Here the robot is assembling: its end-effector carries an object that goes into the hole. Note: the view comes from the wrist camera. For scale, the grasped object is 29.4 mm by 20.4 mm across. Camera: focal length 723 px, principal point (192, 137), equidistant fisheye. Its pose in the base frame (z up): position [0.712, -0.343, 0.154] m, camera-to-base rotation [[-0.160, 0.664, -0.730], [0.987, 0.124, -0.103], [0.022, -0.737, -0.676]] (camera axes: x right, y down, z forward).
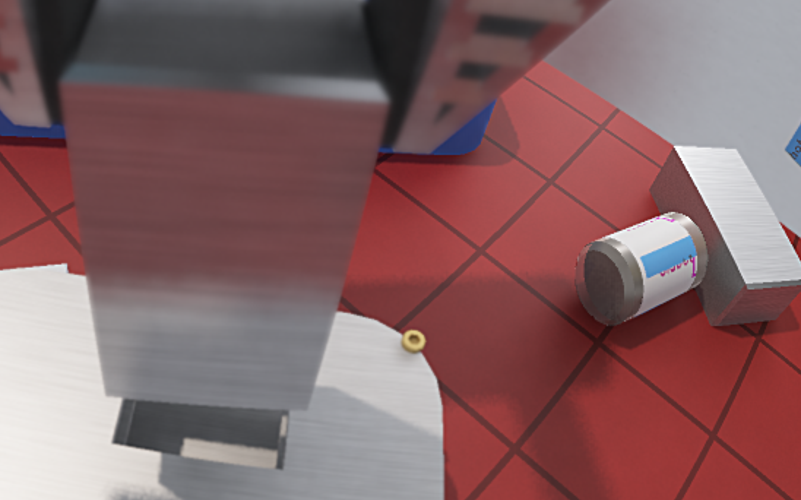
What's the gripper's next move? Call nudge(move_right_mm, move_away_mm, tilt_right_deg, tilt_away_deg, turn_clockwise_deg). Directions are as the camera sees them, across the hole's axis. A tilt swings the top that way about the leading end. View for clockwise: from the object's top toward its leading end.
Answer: nudge(0.0, 0.1, 1, -2, 5)

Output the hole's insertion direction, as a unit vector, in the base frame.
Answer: [0.00, 0.00, -1.00]

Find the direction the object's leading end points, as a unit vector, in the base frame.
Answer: [0.03, 0.01, -1.00]

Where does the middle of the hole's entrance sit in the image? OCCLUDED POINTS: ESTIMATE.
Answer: (205, 405)

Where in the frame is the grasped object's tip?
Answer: (210, 351)

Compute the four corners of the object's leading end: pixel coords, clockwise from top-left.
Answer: (131, 298), (296, 309), (297, 407), (115, 394)

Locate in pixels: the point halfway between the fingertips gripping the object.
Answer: (225, 87)

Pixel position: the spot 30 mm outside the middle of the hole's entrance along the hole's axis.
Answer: (213, 313)

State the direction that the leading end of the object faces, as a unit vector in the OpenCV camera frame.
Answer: [-0.01, 0.76, 0.65]

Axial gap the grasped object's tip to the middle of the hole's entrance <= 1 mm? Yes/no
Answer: no

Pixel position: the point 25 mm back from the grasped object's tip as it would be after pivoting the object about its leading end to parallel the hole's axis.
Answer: (218, 251)

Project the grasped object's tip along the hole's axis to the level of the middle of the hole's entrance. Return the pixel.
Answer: (205, 406)
